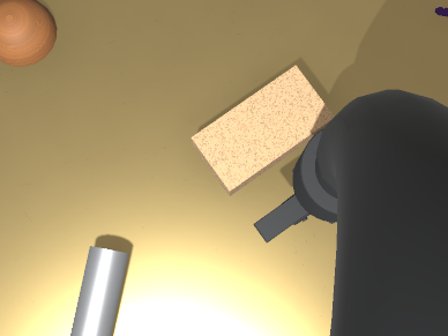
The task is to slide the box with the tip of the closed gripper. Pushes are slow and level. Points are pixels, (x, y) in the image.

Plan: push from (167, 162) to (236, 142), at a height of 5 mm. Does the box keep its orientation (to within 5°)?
Yes
